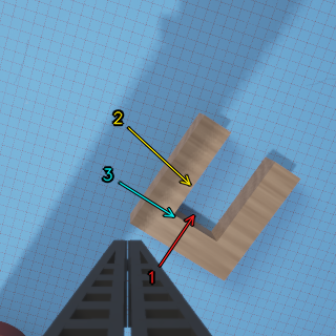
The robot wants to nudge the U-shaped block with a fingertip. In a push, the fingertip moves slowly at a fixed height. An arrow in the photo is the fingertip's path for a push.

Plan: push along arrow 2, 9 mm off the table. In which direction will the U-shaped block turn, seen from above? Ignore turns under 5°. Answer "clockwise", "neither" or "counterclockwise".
neither
